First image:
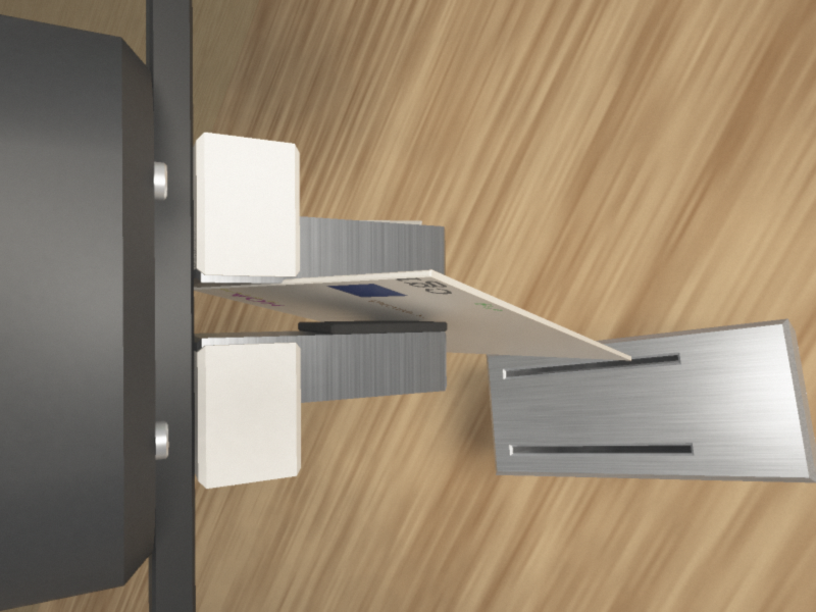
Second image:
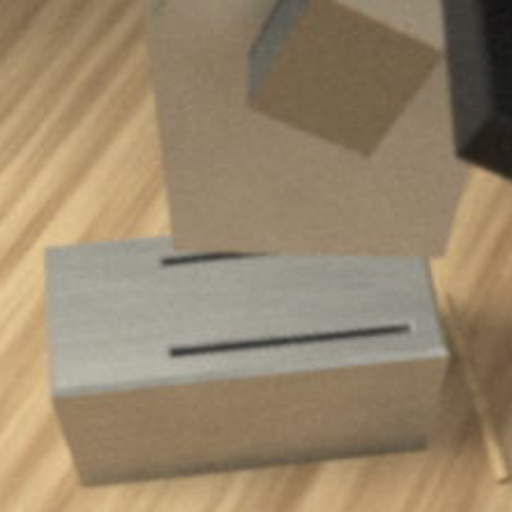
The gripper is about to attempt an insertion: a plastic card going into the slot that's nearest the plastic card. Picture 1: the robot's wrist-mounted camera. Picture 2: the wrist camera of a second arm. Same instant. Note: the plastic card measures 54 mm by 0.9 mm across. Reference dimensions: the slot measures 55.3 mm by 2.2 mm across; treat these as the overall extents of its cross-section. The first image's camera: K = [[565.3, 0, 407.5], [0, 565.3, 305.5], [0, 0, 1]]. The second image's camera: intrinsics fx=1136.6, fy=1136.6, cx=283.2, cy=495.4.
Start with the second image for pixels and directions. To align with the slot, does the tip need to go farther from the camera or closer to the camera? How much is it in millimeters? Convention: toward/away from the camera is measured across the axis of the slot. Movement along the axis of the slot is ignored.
farther, 2.4 mm

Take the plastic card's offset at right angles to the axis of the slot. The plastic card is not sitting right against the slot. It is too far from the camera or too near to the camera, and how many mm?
Too near to the camera, by 2.4 mm.

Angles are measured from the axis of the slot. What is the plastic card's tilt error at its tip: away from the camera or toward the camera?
The tip is off by 5° away from the camera.
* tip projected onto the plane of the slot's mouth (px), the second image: (305, 347)
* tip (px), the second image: (309, 253)
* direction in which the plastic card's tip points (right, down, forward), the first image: [0.60, 0.20, 0.77]
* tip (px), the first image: (529, 354)
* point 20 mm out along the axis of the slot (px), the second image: (292, 286)
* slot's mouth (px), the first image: (583, 366)
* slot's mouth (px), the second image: (291, 338)
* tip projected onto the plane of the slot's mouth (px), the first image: (574, 358)
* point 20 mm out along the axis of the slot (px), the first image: (560, 365)

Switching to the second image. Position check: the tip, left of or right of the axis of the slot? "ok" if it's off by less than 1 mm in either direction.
right

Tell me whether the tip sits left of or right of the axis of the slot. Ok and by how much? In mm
right, 3.2 mm
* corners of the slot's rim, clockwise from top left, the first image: (505, 370), (676, 354), (677, 362), (505, 377)
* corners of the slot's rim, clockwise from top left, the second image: (171, 347), (409, 322), (411, 330), (171, 355)

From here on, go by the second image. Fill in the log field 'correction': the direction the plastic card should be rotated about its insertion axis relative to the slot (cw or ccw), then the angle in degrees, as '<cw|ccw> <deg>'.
ccw 8

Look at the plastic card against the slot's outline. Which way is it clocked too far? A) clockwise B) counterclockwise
A
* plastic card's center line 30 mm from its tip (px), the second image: (316, 159)
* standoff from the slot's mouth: 34.2 mm
